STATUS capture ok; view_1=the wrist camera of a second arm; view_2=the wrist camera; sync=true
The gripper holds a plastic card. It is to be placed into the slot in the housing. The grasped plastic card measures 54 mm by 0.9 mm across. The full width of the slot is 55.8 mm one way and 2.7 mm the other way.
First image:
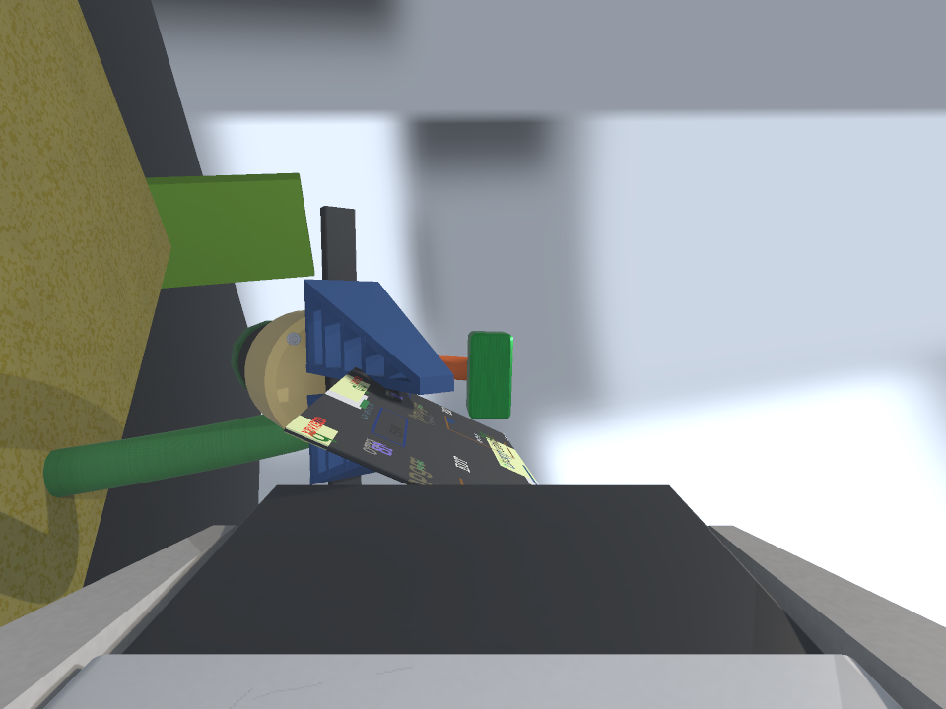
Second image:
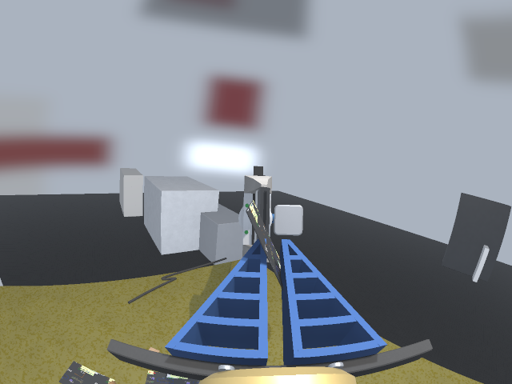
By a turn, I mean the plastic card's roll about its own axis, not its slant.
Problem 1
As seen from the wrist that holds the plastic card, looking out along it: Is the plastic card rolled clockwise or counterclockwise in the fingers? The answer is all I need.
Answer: Counterclockwise
